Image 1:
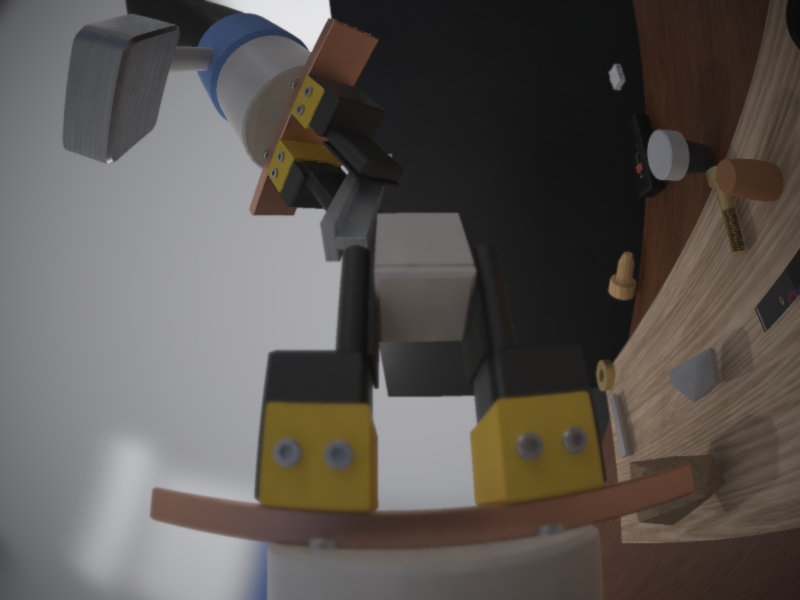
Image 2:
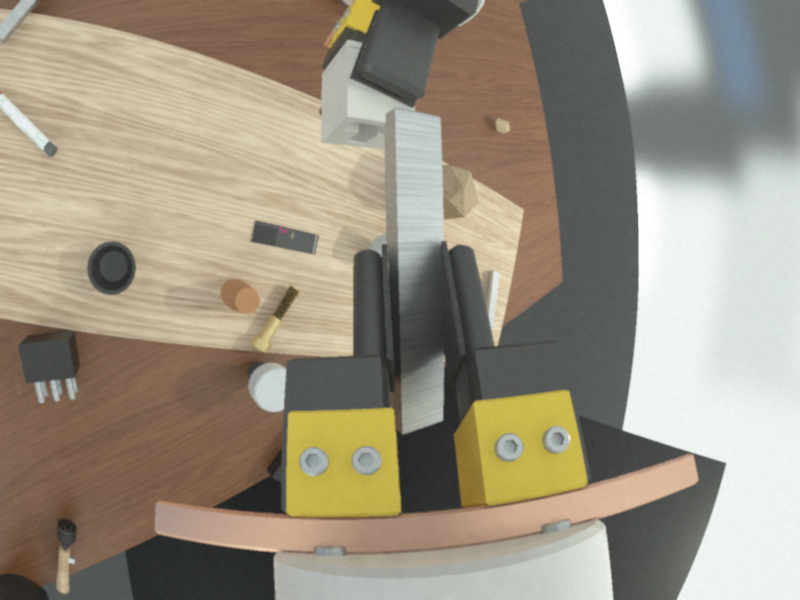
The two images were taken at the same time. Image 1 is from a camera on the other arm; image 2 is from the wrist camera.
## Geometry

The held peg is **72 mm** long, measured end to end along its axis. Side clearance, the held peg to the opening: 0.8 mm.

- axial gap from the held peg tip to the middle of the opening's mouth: 2.6 mm
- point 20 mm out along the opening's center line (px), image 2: (368, 205)
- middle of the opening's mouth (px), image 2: (366, 134)
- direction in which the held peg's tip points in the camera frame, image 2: [-0.02, -0.98, -0.17]
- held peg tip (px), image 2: (403, 118)
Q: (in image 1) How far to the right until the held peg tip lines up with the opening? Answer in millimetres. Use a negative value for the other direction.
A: +18.7
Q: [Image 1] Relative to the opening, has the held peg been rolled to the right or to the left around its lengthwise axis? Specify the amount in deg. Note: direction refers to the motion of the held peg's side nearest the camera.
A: 1.1° left
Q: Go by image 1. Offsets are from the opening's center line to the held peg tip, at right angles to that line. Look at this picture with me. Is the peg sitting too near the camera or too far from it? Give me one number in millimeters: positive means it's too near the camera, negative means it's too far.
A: -1.6 mm
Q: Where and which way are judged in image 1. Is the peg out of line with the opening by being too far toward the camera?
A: No
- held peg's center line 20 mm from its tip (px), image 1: (357, 210)
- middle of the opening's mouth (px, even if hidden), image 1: (417, 246)
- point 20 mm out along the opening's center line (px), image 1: (413, 209)
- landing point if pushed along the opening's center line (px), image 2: (403, 108)
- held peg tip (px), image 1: (344, 243)
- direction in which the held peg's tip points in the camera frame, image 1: [-0.07, 0.64, -0.77]
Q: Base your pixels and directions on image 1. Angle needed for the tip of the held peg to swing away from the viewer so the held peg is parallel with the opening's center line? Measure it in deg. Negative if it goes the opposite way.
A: +1.6
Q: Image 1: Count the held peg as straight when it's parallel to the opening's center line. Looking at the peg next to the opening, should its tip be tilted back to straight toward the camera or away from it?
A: Its tip should be tilted back away from the camera.
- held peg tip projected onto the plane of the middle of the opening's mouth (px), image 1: (343, 249)
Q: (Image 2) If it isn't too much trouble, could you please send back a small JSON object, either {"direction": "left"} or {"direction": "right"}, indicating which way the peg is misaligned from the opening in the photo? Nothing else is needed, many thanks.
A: {"direction": "right"}
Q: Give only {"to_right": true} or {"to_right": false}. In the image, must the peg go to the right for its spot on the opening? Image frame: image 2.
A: {"to_right": false}
